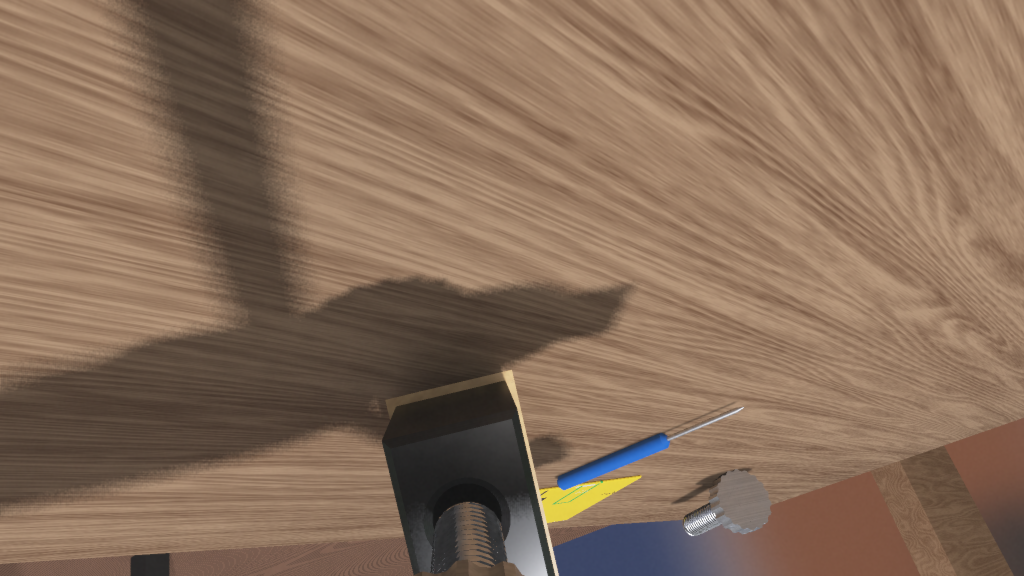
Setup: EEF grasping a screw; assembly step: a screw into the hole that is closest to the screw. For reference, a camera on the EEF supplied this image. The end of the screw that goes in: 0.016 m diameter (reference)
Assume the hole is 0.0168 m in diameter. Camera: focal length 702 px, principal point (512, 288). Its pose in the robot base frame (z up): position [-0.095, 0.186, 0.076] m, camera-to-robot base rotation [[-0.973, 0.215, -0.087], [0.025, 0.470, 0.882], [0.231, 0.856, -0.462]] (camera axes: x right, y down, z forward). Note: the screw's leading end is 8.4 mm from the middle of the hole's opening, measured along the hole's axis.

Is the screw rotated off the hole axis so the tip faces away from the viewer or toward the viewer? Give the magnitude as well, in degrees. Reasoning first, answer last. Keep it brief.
If it were straight, the screw would be seen about 21° from end-on
It's seen about 21° from end-on
Its tail end leans 21 - 21 = 0°
So: 0 deg
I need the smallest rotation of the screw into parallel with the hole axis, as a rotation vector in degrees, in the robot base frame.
[0, 0, 0]
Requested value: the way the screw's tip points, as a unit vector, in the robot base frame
[-0.02, 0.86, -0.51]
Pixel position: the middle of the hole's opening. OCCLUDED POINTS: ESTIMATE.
(467, 520)
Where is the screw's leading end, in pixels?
(467, 534)
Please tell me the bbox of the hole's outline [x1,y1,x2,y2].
[432, 486, 502, 554]
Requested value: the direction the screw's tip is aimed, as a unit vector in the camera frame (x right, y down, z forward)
[-0.08, -0.03, 1.00]
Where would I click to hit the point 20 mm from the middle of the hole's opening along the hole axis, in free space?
(468, 555)
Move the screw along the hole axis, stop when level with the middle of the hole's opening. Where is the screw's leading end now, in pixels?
(467, 520)
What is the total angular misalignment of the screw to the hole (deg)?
0 deg
